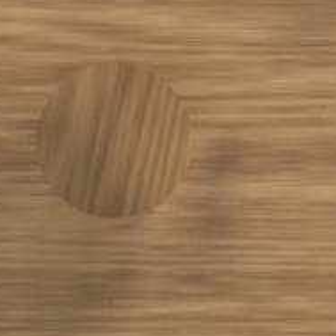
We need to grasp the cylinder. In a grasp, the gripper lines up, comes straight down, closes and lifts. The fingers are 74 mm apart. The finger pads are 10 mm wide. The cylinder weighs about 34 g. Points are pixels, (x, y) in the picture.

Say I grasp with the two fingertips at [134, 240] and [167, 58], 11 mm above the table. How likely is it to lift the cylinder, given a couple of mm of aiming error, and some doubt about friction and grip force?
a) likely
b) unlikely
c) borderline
c
